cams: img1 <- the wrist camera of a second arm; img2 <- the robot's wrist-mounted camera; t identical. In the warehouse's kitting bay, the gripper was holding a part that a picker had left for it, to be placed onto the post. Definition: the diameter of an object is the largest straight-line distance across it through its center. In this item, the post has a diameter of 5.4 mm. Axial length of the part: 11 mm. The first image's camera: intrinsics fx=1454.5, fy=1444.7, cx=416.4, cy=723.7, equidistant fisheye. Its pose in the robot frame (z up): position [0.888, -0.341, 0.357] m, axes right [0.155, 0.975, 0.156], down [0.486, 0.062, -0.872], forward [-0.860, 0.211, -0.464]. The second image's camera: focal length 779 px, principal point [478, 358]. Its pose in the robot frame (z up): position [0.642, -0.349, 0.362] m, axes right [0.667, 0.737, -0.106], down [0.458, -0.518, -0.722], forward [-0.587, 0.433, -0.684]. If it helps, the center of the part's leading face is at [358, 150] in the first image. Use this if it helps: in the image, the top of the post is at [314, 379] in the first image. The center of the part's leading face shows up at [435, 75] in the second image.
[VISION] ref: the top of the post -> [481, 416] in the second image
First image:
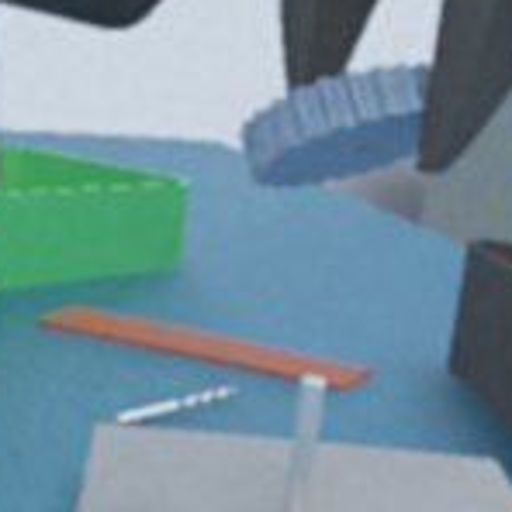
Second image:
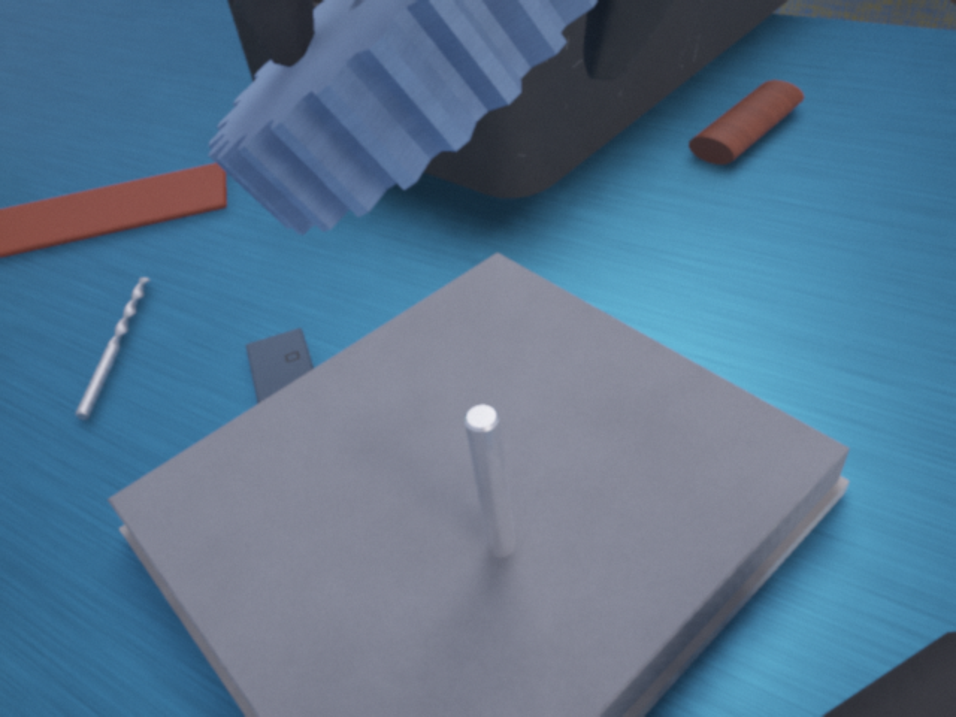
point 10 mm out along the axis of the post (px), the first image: [320, 336]
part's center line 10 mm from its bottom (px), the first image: [345, 108]
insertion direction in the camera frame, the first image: [-0.16, 0.87, 0.46]
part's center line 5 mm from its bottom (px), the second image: [405, 38]
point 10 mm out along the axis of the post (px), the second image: [474, 369]
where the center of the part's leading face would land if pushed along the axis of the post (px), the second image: [483, 399]
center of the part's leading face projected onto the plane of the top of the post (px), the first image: [324, 377]
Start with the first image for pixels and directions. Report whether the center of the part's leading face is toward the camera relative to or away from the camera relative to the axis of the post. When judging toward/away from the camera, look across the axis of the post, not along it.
away
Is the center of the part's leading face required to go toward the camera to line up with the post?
yes
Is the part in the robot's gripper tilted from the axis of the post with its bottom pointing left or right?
right
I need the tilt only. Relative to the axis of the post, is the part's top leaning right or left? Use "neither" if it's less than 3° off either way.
left
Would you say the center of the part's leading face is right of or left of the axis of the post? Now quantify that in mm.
right, 2.2 mm
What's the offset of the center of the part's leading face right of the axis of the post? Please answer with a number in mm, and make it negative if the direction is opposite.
2.2
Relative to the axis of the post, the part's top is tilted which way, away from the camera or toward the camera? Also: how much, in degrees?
away, 21°
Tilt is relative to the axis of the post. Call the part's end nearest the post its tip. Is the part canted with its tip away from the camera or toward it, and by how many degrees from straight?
Tip toward the camera, 21°
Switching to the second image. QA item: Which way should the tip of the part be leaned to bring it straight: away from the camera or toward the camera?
The tip should be leaned 6° away from the camera.
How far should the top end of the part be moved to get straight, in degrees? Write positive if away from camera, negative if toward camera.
-6°
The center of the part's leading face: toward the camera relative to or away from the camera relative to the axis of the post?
away
